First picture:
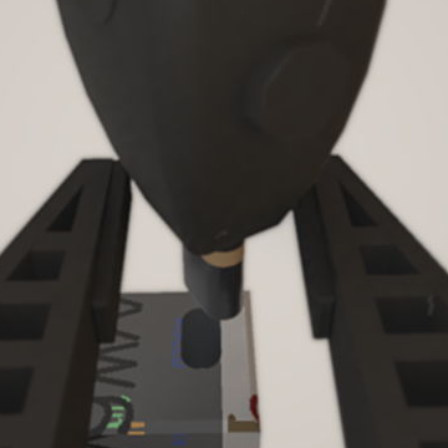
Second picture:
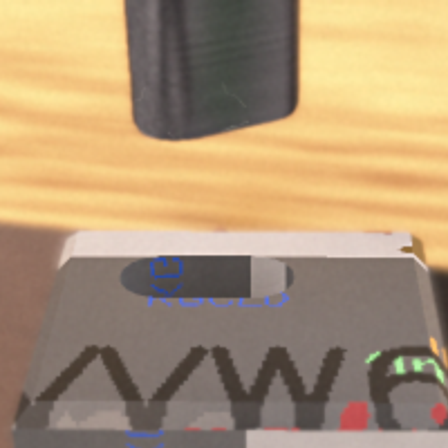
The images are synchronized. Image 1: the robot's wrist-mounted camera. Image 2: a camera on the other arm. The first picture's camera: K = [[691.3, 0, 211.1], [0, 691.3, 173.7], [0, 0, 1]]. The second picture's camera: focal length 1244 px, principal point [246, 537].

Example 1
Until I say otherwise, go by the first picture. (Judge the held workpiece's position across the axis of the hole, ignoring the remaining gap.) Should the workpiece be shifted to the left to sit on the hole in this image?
Yes
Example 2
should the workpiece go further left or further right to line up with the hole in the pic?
further left
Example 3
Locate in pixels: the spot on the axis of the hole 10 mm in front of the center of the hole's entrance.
[199, 293]
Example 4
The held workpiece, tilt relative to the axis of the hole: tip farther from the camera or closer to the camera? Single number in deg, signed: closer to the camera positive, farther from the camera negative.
0.8
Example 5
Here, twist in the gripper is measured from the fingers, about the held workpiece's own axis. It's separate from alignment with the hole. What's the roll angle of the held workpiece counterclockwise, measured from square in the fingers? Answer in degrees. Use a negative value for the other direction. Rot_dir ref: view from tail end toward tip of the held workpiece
30.3
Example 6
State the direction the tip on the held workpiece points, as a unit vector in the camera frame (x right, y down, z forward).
[0.01, 0.81, 0.58]
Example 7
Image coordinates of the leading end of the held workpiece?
[212, 293]
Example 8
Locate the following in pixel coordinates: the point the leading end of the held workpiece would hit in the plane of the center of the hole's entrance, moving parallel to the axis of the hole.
[213, 341]
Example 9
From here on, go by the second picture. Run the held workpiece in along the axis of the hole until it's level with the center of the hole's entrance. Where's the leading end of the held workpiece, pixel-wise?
[220, 263]
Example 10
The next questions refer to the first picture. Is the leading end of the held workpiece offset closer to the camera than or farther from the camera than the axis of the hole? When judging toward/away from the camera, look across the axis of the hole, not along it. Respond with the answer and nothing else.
closer
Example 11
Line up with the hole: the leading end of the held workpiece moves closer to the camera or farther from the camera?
farther
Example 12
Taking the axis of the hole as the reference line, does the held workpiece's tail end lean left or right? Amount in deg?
0.1 deg right
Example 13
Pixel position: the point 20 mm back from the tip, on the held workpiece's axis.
[211, 185]
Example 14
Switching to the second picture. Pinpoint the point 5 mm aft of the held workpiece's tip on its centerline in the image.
[215, 39]
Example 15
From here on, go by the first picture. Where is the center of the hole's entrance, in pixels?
[201, 337]
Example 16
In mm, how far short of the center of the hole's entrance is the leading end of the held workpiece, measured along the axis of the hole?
10.7 mm
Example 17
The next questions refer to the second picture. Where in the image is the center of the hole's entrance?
[207, 276]
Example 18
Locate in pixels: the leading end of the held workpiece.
[217, 116]
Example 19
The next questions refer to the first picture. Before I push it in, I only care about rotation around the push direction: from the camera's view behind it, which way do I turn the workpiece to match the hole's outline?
Clockwise
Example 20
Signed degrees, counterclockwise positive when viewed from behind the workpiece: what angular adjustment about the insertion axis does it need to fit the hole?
-30.3
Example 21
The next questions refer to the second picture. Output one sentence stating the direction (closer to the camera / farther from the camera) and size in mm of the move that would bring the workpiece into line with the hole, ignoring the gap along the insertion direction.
Move it 1.9 mm closer to the camera.
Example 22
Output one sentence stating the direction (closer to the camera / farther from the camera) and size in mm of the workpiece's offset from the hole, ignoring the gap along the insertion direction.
The workpiece is 1.9 mm farther from the camera.
